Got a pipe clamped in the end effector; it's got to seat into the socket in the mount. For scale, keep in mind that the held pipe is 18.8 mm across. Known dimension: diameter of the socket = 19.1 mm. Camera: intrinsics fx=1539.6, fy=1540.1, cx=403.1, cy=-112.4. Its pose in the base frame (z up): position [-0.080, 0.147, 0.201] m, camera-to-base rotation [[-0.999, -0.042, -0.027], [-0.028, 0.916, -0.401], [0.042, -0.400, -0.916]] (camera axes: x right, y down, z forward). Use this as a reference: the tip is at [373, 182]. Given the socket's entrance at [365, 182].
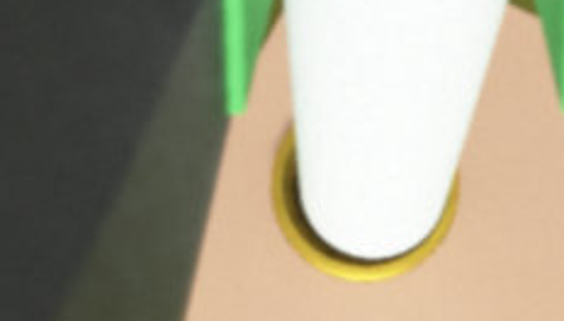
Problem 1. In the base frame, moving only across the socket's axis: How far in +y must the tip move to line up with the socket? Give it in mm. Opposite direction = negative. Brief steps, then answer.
Move right ≈ -1.1 mm, along [-1.00, -0.03, 0.00]
Move down in the image ≈ 0.0 mm, along [-0.03, 1.00, 0.00]
y: -1.1 × -0.03 + 0.0 × 1.0 = 0.0 mm
Answer: 0.0

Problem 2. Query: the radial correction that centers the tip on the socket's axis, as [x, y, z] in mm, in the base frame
[1.1, 0.0, 0.0]

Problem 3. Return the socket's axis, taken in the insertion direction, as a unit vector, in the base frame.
[0.00, 0.00, -1.00]

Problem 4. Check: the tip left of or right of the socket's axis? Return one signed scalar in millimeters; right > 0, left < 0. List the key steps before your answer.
Tip at [373, 182], socket at [365, 182]
Gap along the axis ≈ 0.2 mm
Pushed straight in, it lands at [373, 182]
Its miss has a component of 8.2 px right
Scale that way ≈ 7.76 px/mm
Offset = 8.2 / 7.76 = 1.1 mm
Answer: 1.1

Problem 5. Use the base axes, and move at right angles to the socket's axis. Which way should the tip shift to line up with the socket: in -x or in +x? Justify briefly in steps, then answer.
Move right ≈ -1.1 mm, along [-1.00, -0.03, 0.00]
Move down in the image ≈ 0.0 mm, along [-0.03, 1.00, 0.00]
x: -1.1 × -1.0 + 0.0 × -0.03 = 1.1 mm
Answer: +x

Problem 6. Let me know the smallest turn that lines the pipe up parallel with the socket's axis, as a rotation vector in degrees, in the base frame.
[0, 0, 0]
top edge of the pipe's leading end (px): [374, 111]
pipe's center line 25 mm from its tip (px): [379, 133]
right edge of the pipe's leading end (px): [446, 183]
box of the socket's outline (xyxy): [291, 111, 439, 257]
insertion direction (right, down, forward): [-0.04, 0.40, 0.92]
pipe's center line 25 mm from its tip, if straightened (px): [379, 133]
